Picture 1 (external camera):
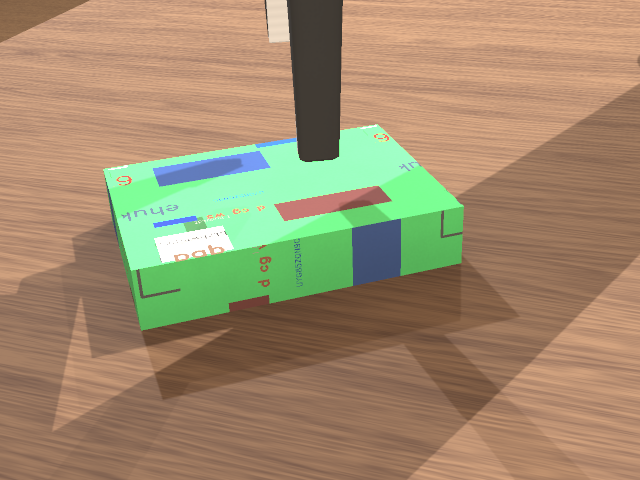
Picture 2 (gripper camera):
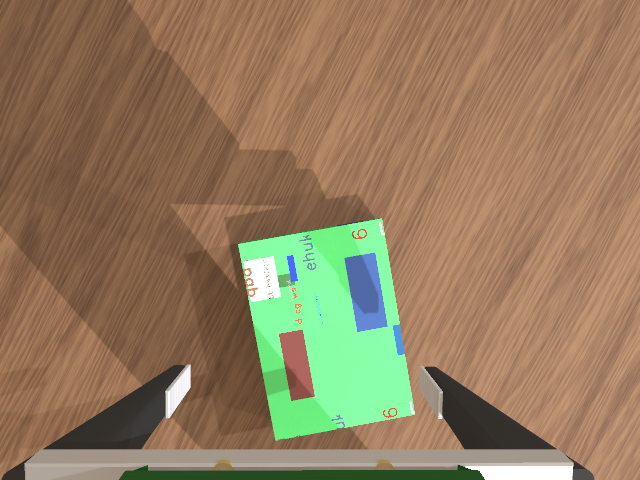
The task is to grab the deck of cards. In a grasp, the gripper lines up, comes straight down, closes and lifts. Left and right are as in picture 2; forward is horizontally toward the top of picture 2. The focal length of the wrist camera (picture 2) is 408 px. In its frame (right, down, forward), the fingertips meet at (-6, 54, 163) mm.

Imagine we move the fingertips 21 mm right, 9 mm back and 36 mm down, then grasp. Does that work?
No.

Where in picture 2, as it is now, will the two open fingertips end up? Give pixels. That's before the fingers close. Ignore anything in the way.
(256, 365) and (442, 366)

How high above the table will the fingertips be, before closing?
19 mm

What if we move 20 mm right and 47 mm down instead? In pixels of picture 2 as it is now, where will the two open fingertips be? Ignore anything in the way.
(256, 340) and (433, 341)

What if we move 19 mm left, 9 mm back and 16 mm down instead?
(158, 382) and (366, 383)
